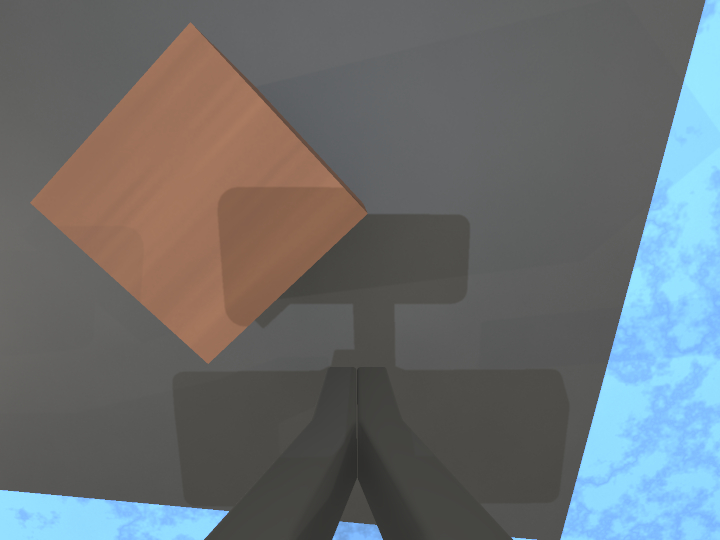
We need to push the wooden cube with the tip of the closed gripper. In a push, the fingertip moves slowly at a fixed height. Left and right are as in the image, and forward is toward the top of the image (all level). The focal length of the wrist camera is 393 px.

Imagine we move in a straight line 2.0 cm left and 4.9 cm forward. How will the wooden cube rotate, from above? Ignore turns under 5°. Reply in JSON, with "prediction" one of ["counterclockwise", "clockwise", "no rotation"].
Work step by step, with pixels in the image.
The push goes from (356, 393) to (288, 238).
In the image, it goes mostly up.
The center of mass is at (235, 203).
The push's line passes right of the center of mass.
Pushing up, right of the center of mass, turns it counterclockwise.
Answer: {"prediction": "counterclockwise"}

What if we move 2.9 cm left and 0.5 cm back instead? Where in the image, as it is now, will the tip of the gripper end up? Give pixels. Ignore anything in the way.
(267, 406)

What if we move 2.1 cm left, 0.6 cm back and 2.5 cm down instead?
(302, 373)

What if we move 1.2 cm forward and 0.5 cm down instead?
(356, 350)
